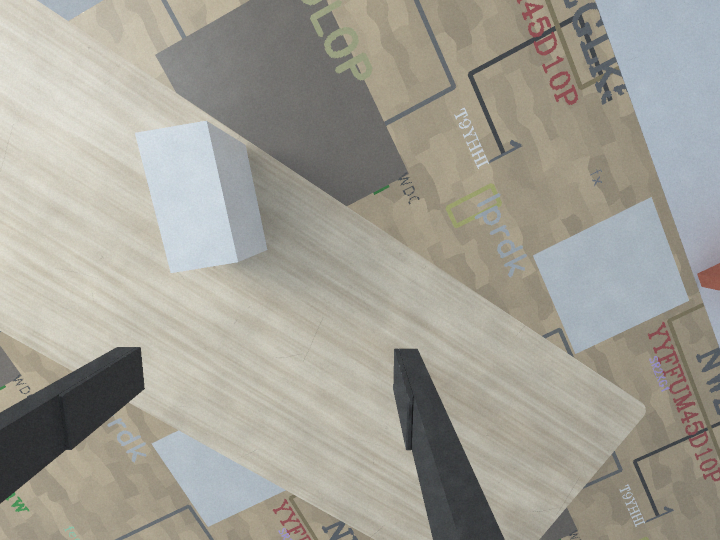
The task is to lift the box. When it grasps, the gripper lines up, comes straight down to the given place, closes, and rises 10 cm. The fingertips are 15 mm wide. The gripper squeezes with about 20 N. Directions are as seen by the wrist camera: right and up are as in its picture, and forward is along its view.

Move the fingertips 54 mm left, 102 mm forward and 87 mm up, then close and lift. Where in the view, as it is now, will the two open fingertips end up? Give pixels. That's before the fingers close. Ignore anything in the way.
[158, 182] and [291, 183]

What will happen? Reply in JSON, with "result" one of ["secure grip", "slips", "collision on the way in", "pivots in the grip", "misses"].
{"result": "secure grip"}
